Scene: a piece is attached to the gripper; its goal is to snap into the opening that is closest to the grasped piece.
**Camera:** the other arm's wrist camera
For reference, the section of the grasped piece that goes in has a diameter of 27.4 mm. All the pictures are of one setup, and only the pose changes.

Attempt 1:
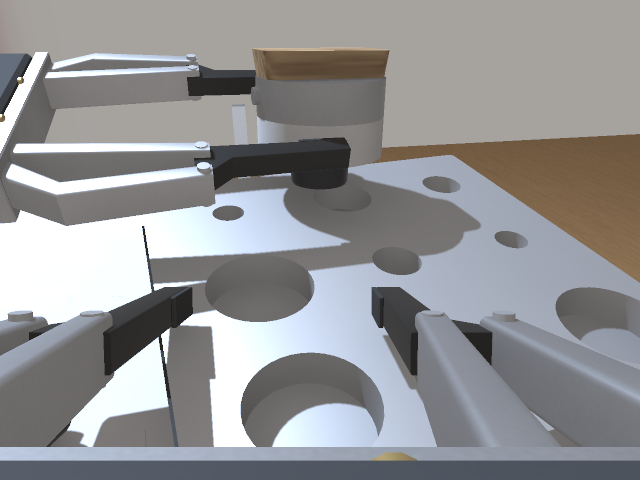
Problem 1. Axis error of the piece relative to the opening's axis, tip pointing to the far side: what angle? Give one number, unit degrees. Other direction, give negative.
-9
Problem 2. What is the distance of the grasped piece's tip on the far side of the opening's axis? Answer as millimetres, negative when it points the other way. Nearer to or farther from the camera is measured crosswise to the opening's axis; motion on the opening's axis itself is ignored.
1.2
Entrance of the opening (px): x=342, y=197
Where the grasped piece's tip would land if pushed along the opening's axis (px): x=318, y=194
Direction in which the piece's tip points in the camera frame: [-0.01, 0.91, 0.42]

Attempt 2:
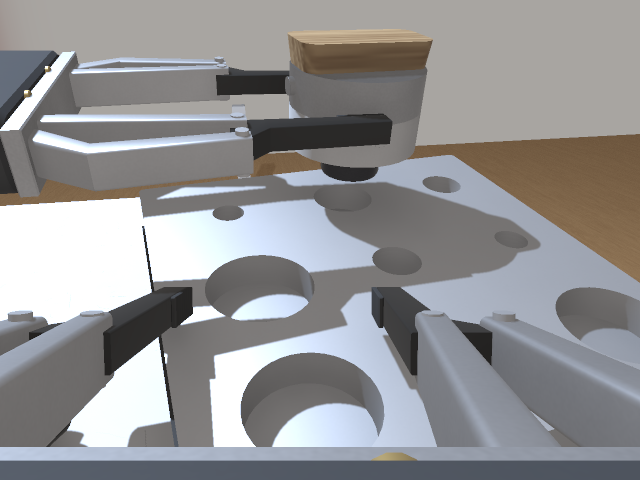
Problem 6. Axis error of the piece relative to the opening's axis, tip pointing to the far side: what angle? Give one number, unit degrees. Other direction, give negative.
0
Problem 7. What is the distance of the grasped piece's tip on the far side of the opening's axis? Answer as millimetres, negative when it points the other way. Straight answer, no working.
0.9
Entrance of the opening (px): x=342, y=197
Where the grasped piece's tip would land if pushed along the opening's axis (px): x=346, y=197
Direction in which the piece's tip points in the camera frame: [-0.04, 0.83, 0.55]
